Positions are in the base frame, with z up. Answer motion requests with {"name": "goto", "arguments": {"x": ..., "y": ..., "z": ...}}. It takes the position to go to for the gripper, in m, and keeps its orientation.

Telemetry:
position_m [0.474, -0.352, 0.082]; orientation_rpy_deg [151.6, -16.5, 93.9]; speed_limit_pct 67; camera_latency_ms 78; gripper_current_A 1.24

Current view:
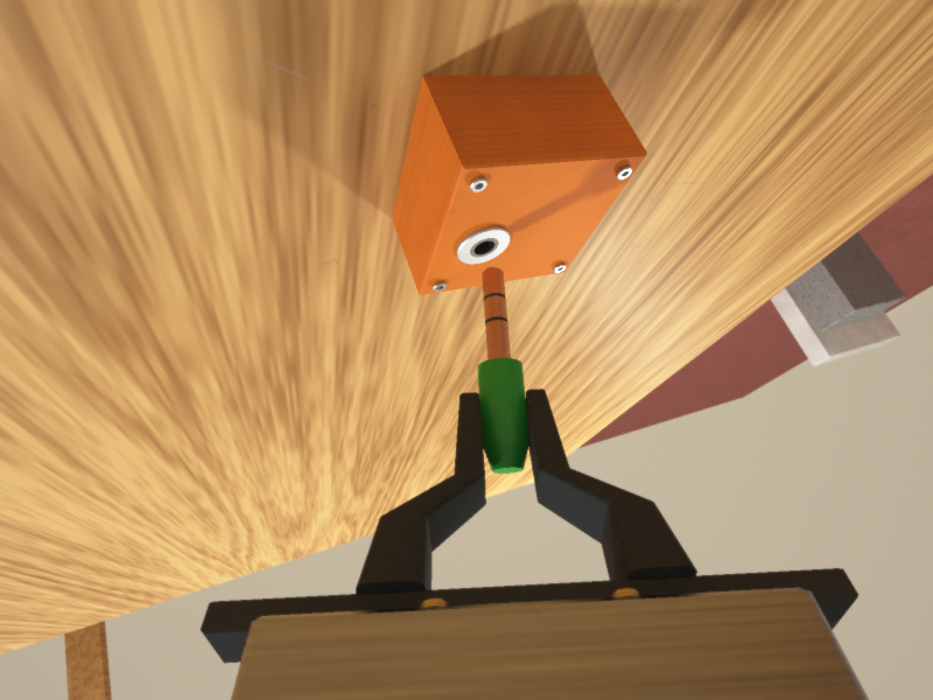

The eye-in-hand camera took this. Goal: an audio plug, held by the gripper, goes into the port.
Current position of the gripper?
[0.474, -0.352, 0.082]
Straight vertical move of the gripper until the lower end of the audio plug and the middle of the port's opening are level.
{"name": "goto", "arguments": {"x": 0.474, "y": -0.352, "z": 0.073}}
